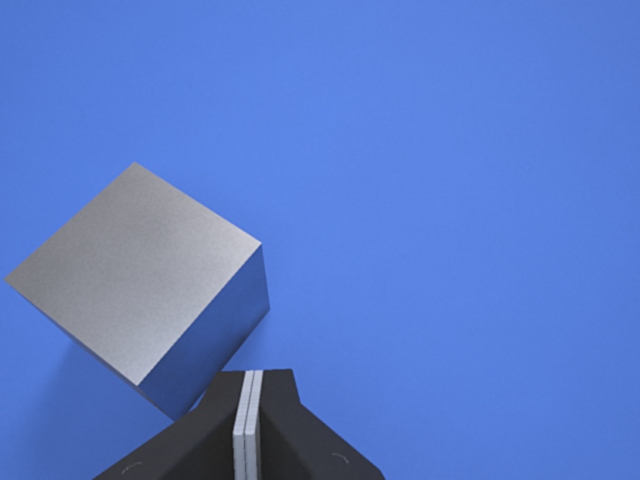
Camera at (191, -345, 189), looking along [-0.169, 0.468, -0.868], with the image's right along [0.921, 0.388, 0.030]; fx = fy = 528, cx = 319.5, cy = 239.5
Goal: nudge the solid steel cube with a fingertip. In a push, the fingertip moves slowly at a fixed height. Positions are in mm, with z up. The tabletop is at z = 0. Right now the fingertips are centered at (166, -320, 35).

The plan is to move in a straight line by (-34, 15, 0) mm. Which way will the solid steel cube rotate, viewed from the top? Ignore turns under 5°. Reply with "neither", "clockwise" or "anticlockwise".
neither

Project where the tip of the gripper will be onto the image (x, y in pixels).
(179, 317)

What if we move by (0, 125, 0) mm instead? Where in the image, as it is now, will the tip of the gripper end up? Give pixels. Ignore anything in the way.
(396, 110)

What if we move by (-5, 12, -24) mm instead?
(263, 384)

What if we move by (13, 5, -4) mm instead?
(306, 415)
